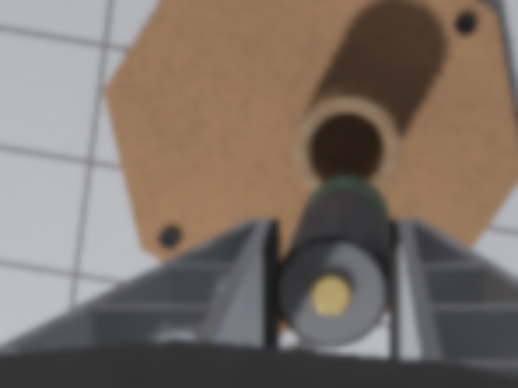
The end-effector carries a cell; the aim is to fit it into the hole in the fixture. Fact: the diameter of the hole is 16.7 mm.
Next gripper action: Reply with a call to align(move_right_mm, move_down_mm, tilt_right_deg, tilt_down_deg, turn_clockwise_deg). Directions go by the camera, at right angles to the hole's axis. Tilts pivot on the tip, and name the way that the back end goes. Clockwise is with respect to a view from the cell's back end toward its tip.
align(-0.9, -0.6, 1, 2, 0)
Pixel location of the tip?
[346, 218]
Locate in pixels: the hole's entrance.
[347, 149]
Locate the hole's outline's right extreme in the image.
[384, 149]
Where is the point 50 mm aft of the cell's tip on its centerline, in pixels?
[331, 293]
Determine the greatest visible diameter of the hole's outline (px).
75 px
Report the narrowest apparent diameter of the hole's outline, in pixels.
74 px
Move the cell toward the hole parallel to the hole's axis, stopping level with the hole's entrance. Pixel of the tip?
[351, 152]
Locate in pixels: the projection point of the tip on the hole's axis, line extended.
[341, 214]
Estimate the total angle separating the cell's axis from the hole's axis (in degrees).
2°
